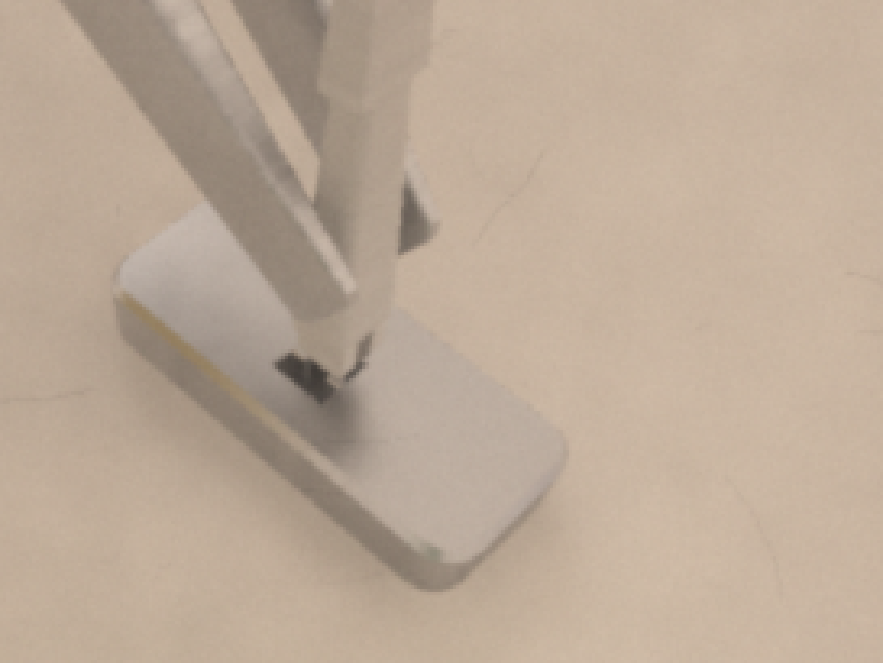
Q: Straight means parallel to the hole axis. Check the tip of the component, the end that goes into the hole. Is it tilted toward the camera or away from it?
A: Toward the camera
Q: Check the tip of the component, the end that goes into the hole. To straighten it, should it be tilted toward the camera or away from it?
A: Away from it
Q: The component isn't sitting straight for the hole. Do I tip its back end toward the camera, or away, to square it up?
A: Toward
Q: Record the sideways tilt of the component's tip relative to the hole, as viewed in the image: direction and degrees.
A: Right, 2°
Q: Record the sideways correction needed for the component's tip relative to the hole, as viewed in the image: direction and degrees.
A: Left, 2°
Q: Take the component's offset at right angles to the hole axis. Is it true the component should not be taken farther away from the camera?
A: No
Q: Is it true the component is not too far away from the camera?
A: Yes
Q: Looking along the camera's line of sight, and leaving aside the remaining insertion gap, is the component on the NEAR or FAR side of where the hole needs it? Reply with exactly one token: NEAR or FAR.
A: NEAR
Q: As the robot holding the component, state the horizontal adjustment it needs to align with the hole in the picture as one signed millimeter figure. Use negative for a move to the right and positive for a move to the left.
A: +3 mm
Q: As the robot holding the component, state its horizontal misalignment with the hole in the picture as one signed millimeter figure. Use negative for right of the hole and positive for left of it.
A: -3 mm
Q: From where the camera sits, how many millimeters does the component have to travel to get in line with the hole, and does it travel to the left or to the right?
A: 3 mm, to the left
